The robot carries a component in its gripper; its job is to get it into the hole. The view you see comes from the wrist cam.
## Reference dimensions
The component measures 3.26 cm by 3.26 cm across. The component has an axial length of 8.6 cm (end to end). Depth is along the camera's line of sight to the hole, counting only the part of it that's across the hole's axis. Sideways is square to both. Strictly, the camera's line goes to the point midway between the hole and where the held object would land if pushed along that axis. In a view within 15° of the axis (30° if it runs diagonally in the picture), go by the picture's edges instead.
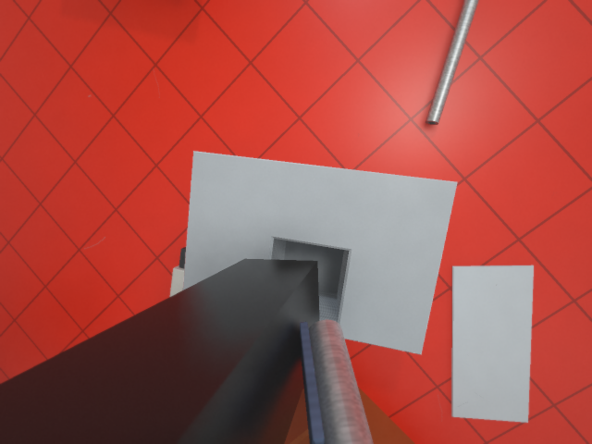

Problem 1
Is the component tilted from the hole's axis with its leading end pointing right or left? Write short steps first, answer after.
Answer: Leading end at (281, 296)
50 mm back along its center line: (214, 375)
If it were straight, that would be at (236, 380)
The difference has a component of 22.8 px left
At about 4.16 px/mm, that's 22.8 / 4.16 = 5.5 mm
Its tail end leans asin(5.5 / 50) = 6° that way, so its leading end points right
=> right
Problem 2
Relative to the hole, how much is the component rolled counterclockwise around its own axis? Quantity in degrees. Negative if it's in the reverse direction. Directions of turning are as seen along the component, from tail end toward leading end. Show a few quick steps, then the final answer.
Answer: Across its leading end, its midline runs from (246, 294) to (319, 299)
Matched to the hole, that would run from (247, 288) to (318, 306)
So it's rolled about 10° counterclockwise
=> +10
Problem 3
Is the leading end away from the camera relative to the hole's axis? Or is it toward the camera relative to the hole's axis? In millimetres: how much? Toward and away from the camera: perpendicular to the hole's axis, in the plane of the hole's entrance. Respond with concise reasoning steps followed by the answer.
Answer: Leading end at (281, 296), hole at (305, 281)
Gap along the axis ≈ 4.9 mm
Pushed straight in, it lands at (283, 292)
Its miss has a component of 19.4 px away from the camera
Scale that way ≈ 2.14 px/mm
Offset = 19.4 / 2.14 = 9.1 mm
=> away, 9.1 mm
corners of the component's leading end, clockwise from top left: (244, 258), (317, 260), (320, 337), (249, 329)
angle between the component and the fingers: 31°
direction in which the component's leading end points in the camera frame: [0.27, -0.10, 0.96]
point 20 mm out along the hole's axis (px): (298, 300)
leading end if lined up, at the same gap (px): (303, 285)
